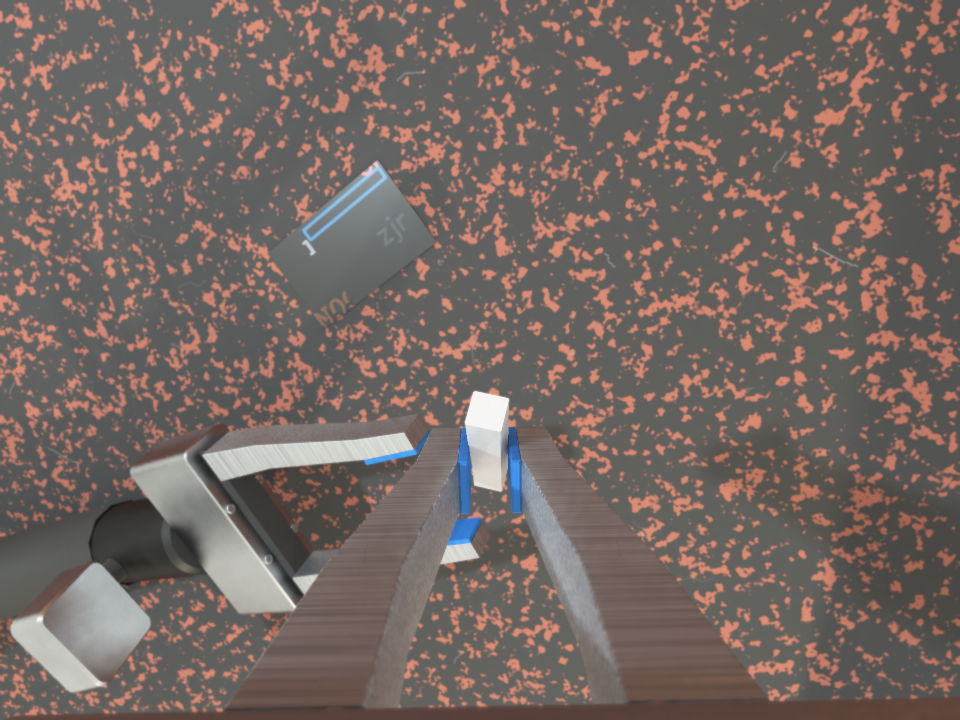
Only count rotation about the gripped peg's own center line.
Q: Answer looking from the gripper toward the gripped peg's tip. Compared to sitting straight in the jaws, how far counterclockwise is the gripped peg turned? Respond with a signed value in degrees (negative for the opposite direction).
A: -15
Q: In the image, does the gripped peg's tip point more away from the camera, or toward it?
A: away
